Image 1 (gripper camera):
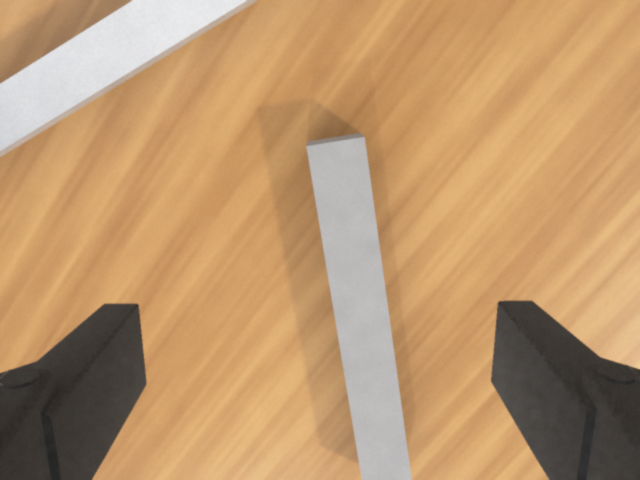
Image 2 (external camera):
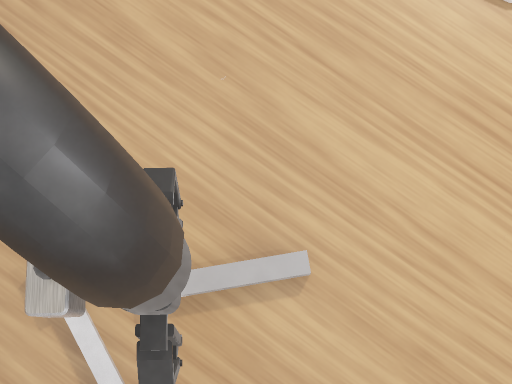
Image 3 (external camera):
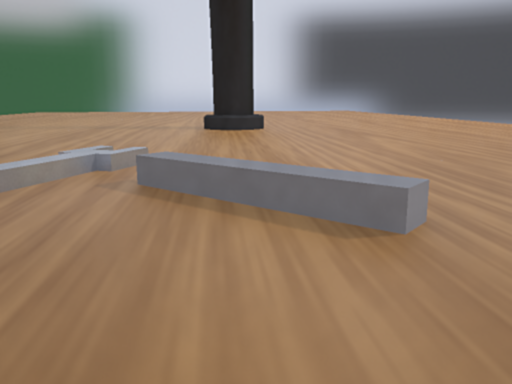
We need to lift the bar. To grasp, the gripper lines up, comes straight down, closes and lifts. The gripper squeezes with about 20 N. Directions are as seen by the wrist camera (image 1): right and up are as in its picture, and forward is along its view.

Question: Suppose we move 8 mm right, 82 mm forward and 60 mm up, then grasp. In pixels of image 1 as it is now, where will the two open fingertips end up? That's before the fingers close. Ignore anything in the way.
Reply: [243, 126] and [444, 125]

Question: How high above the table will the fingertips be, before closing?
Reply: 9 mm

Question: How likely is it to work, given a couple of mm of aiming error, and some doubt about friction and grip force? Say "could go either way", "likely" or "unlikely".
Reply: likely

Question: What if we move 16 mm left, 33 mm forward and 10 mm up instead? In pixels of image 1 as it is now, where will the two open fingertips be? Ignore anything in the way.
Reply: [120, 281] and [391, 279]

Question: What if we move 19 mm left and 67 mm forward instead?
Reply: [148, 305] and [367, 304]

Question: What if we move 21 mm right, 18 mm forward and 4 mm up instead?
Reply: [258, 313] and [559, 310]

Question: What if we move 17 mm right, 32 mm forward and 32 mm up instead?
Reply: [250, 193] and [521, 191]
